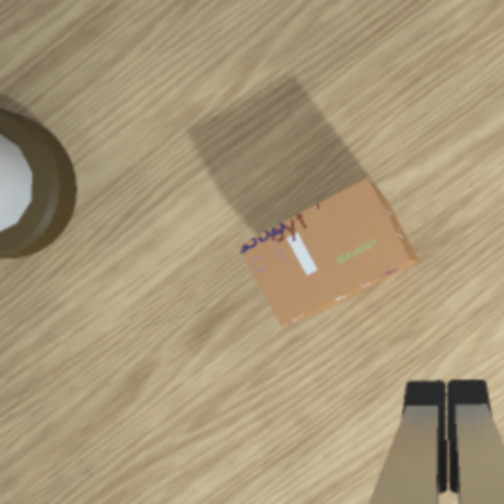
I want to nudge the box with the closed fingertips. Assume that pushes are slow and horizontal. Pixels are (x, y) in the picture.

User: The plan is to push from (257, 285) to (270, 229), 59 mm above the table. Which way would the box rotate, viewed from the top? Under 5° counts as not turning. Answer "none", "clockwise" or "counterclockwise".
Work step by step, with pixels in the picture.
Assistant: In the picture, it goes mostly up.
The center of mass is at (342, 254).
The push's line passes left of the center of mass.
Pushing up, left of the center of mass, turns it clockwise.
Answer: clockwise
